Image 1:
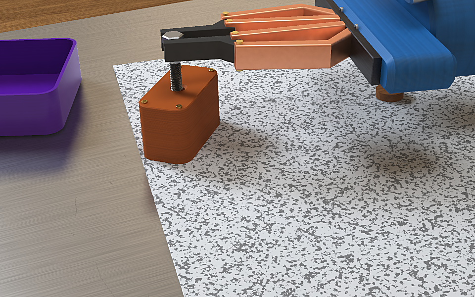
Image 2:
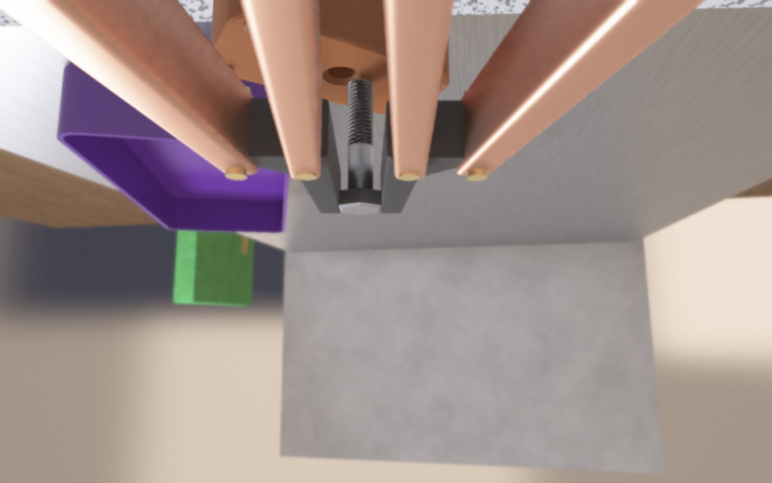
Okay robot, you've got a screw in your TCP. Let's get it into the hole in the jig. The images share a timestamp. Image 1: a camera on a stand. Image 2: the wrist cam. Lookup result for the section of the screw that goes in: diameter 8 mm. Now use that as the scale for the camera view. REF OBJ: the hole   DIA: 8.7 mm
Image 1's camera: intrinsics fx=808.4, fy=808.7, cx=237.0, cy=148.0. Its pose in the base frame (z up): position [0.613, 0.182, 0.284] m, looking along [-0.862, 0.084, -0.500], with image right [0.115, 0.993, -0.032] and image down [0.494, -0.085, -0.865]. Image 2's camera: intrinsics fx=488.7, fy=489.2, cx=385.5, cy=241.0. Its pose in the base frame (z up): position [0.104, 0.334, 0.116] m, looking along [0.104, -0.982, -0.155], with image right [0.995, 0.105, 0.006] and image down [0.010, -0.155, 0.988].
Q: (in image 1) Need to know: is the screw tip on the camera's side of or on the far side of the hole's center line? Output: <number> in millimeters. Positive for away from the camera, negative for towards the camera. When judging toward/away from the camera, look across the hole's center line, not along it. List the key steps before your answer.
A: Image 1: tip at (176, 89), hole at (178, 87)
Image 2: tip at (360, 83), hole at (341, 76)
Let g be the gap along the axis, d the offset away from image 1's camera, and s the offset to the right in image 1
s ≈ -1.3 mm
In image 1 it looks -1.3 mm out along the axis: 0.9 g + 0.43 d = -1.3
In image 2 it looks 5.9 mm across the axis (right is positive): -1.0 d + 0.03 s = 5.9
Solving: g = 1.4 mm, d = -5.9 mm
=> -5.9

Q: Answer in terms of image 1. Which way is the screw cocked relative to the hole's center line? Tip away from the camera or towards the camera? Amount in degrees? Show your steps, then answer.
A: Tip at (176, 89)
30 mm back along its center line: (173, 48)
If it were straight, that would be at (173, 48)
The difference has a component of 0.0 px towards the camera
At about 0.59 px/mm, that's 0.0 / 0.59 = 0.0 mm
Its rear end leans asin(0.0 / 30) = 0° that way
=> 0 degrees

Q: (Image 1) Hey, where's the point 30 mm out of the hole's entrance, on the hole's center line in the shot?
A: (175, 47)

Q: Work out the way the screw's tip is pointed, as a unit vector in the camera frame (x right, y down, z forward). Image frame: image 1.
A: [0.03, 0.87, 0.50]

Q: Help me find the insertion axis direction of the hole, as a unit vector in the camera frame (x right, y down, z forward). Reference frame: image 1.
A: [0.03, 0.87, 0.50]

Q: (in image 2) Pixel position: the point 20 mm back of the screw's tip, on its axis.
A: (360, 145)

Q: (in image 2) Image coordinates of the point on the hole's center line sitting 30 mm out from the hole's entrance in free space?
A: (340, 170)

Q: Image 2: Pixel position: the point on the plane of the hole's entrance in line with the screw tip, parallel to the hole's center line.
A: (360, 79)

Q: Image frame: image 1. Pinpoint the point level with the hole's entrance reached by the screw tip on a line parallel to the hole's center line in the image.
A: (177, 91)

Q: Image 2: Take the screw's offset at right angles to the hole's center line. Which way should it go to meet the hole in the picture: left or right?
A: Left

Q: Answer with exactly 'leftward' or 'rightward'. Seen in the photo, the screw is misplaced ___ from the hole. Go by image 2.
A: rightward
